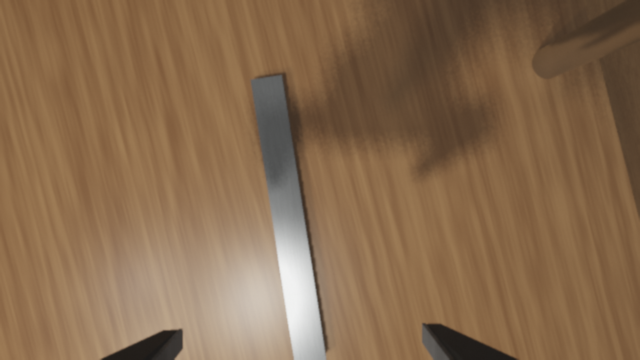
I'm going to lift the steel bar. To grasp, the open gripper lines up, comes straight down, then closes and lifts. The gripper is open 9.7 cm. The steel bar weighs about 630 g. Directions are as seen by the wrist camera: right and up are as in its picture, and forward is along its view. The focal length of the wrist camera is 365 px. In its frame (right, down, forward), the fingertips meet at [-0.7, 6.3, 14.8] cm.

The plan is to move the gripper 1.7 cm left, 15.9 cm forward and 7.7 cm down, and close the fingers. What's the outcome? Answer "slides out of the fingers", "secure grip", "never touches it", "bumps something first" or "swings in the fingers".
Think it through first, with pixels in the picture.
Open fingertips: [233, 348] and [348, 345]
Their height above the table: 0.6 cm
Way in: clear.
The fingers overlap it by 0.8 cm from their tips.
Width at the pads: 2.6 cm
Once gripped, the pads press on it about 5° from head-on.
Weight: about 630 g
Center of mass: [289, 219], 10.8 cm horizontally from the middle of where it's gripped
That's more twist than the pads can resist.
Answer: swings in the fingers
